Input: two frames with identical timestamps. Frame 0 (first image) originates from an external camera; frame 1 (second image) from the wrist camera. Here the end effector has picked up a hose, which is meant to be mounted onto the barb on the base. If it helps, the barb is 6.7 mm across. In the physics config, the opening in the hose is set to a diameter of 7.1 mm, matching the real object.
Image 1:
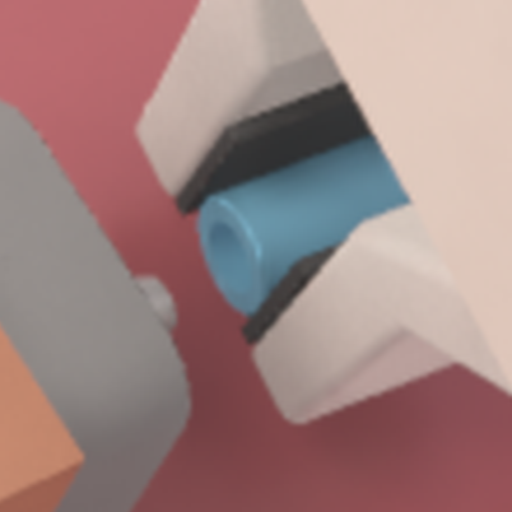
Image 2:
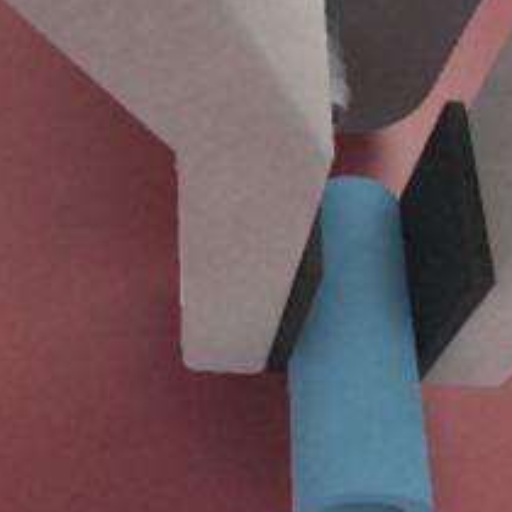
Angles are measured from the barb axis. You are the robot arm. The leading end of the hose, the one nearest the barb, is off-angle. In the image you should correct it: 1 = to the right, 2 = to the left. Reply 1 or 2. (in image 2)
2
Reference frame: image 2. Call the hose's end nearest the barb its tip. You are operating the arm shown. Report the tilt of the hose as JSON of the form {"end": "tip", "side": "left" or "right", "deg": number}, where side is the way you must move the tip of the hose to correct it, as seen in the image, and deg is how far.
{"end": "tip", "side": "left", "deg": 4}
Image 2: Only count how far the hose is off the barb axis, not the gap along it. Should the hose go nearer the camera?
Yes
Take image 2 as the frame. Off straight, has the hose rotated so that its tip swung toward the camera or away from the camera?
Away from the camera
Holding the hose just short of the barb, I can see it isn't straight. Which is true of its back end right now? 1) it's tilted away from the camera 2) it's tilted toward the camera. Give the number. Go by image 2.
2
